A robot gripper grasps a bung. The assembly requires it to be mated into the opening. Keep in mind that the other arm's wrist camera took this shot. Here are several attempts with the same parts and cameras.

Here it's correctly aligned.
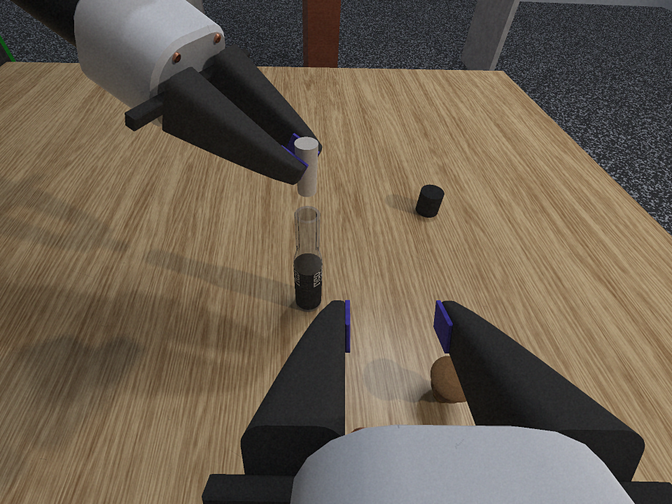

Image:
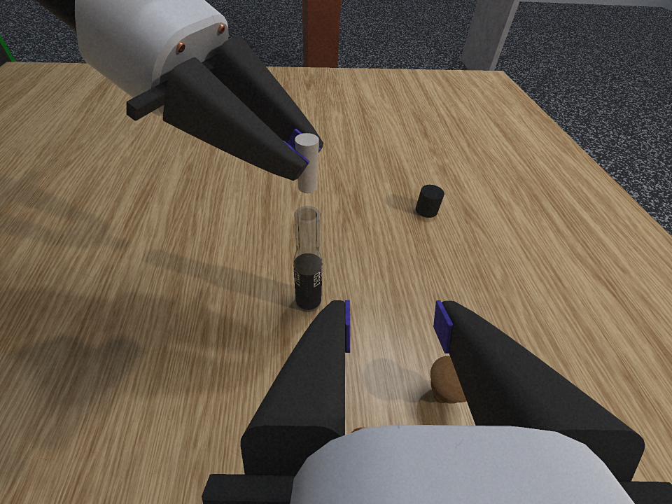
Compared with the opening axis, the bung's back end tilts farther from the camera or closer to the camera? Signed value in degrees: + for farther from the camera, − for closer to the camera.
0

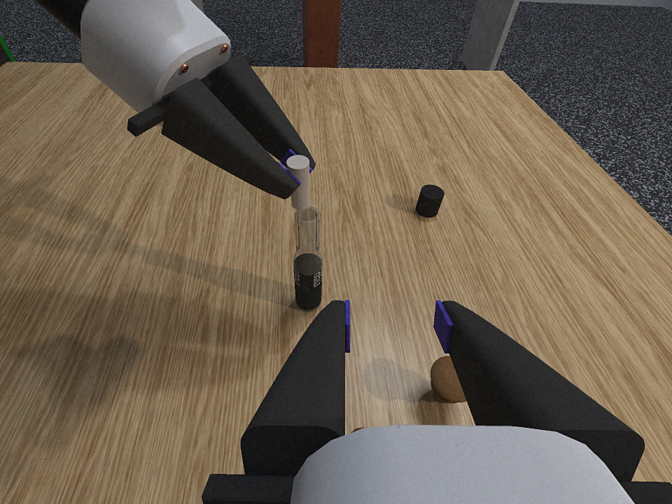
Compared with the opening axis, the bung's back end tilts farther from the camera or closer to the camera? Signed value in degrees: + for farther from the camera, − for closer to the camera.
-3

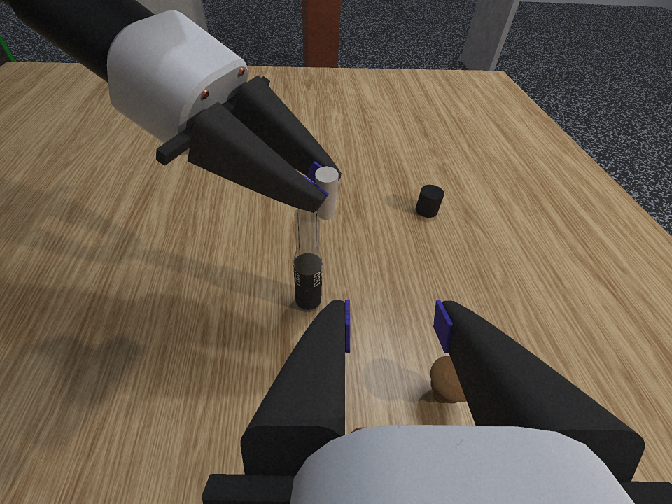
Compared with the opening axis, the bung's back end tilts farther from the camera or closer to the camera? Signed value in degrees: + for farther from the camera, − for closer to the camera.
-7

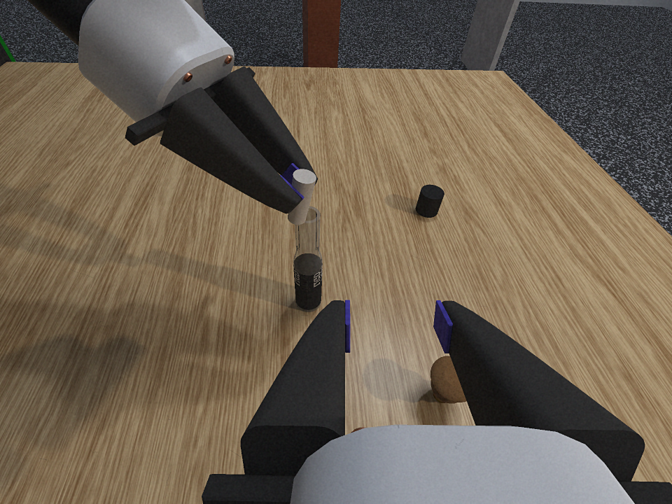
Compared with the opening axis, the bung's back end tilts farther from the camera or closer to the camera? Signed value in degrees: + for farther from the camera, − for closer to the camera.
-1

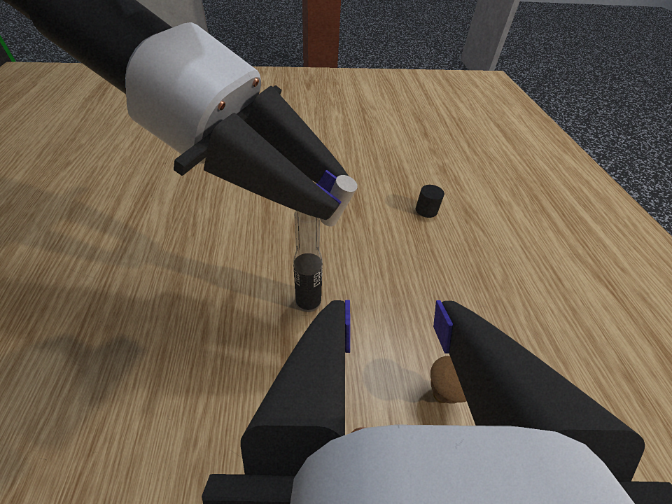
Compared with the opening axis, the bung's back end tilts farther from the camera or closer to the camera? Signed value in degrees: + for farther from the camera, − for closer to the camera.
-6

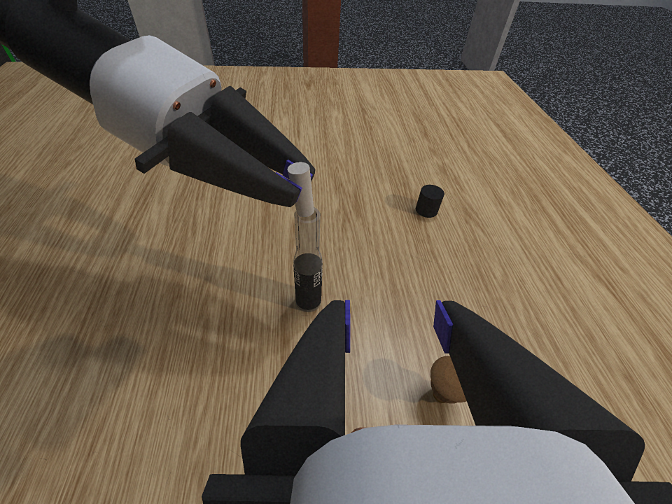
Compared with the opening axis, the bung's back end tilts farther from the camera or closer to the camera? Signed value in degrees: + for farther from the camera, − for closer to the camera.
+3
